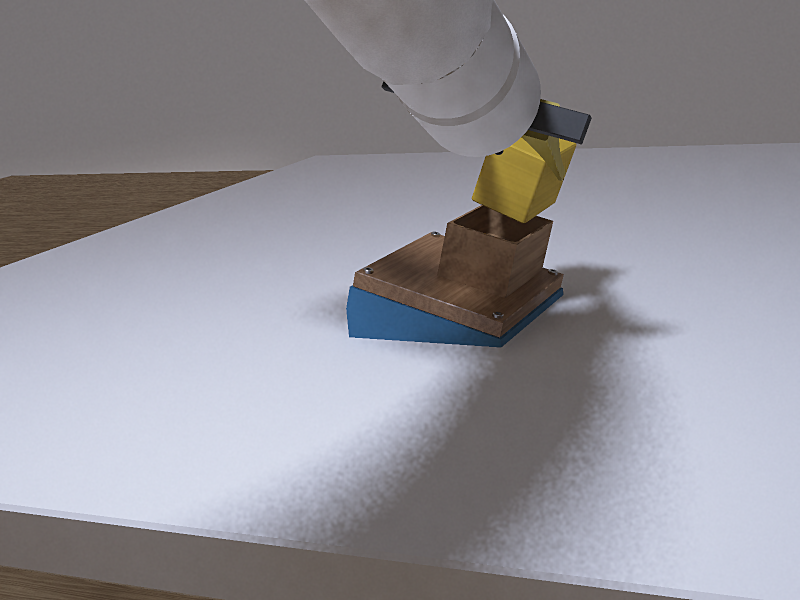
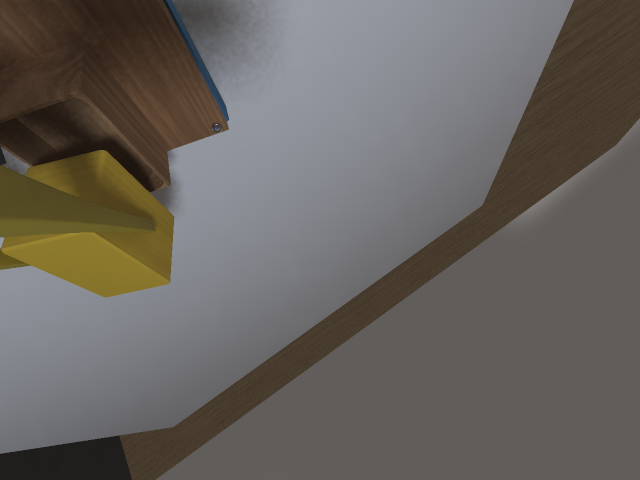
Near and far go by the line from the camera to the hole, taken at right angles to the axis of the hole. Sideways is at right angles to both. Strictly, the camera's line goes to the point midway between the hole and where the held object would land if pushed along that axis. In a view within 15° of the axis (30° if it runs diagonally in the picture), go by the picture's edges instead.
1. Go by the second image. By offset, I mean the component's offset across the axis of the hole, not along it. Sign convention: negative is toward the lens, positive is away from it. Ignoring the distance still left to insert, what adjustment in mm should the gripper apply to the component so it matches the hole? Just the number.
-11.3
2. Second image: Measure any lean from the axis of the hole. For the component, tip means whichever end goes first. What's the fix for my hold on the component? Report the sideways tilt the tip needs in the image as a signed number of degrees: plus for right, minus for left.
-7°
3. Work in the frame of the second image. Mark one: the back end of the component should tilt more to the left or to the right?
right
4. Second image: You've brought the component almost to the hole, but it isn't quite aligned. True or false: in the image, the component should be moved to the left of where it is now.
True
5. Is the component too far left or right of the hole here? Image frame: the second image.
right
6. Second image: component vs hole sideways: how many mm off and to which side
8.6 mm, right
